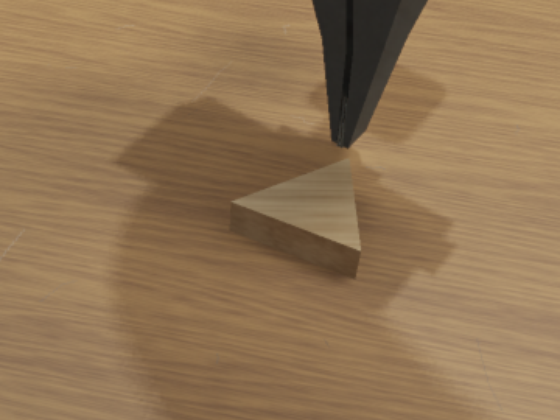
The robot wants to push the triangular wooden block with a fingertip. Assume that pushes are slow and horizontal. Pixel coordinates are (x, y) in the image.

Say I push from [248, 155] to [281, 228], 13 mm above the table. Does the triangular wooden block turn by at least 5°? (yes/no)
yes
